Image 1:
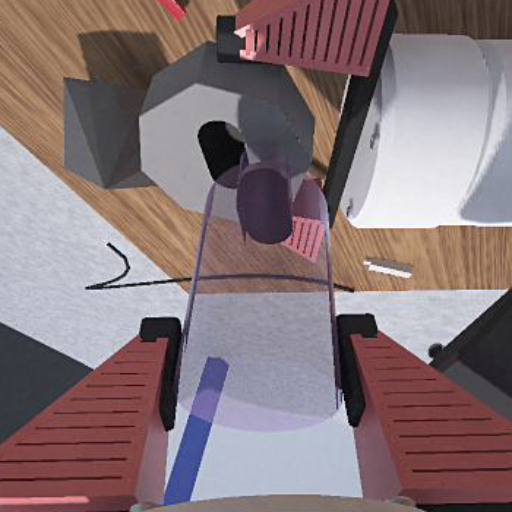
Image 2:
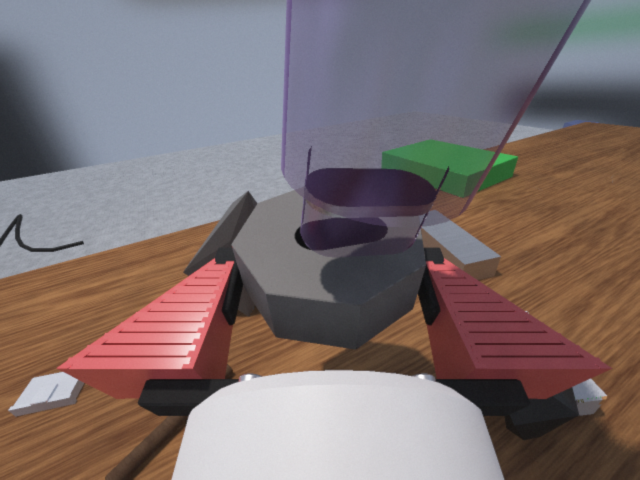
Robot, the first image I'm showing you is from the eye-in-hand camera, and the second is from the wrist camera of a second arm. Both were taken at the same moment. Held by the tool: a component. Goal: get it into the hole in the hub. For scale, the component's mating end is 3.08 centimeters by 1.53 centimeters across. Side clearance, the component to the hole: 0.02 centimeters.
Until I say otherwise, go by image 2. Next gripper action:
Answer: Tilt the component's rear end 9 degrees left and 3 degrees away from the camera, pivoting on its tip. Shift the component 4.8 mm left and 15.5 mm away from the camera. Then slide it straight in.

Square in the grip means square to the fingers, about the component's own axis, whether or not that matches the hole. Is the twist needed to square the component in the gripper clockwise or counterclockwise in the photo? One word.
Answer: clockwise

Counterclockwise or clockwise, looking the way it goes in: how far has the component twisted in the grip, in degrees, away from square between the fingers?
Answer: counterclockwise, 9 degrees
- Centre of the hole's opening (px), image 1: (226, 157)
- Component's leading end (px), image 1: (268, 178)
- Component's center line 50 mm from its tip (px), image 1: (262, 297)
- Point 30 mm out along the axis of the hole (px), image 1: (212, 225)
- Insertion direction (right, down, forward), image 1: [0.12, -0.89, 0.45]
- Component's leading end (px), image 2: (357, 235)
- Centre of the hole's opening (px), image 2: (341, 231)
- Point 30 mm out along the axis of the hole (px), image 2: (343, 141)
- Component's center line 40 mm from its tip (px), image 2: (408, 61)
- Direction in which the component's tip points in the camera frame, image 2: [-0.12, 0.72, 0.68]
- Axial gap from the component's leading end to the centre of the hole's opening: 10.7 mm
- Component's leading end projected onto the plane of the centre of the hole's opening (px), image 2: (355, 264)
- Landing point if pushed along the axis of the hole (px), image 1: (271, 155)
